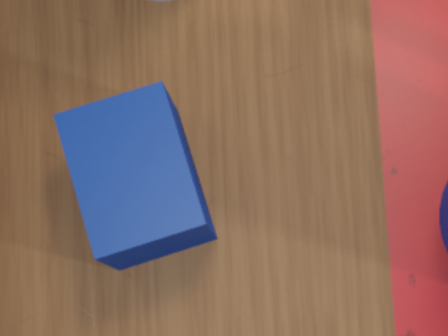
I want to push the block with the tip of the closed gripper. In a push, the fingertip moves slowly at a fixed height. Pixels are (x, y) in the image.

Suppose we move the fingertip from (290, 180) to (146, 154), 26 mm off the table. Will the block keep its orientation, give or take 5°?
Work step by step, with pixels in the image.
In the image, it goes mostly left.
The center of mass is at (139, 180).
The push's line passes above the center of mass.
Pushing left, above the center of mass, turns it counterclockwise.
Answer: No
